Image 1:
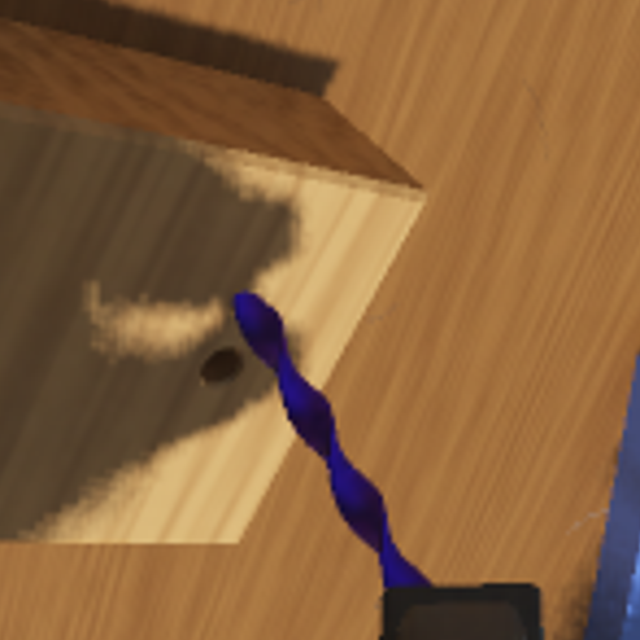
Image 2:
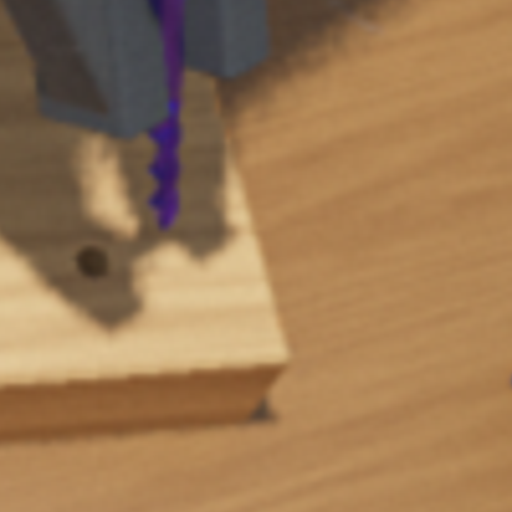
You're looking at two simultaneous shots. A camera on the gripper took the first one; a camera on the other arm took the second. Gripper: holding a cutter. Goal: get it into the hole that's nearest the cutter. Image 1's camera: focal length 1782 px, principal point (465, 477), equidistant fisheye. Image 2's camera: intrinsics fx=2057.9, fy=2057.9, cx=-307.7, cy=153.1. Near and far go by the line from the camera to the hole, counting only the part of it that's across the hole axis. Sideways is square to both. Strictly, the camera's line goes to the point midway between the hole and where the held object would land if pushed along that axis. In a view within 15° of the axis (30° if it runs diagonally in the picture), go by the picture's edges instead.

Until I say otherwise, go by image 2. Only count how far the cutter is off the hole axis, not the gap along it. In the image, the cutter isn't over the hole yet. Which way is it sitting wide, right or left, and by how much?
Right, 5 mm
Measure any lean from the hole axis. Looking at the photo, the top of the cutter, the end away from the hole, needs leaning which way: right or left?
right
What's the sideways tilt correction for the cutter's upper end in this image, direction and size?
Right, 11°
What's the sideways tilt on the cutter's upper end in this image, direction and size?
Left, 11°
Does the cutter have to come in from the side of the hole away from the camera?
Yes
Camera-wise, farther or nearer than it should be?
Farther
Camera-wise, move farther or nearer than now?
Nearer
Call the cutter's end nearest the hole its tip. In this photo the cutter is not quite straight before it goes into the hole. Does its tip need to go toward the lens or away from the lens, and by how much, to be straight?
Toward the lens, 12°
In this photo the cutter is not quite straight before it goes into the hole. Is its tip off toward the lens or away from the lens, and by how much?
Away from the lens, 12°
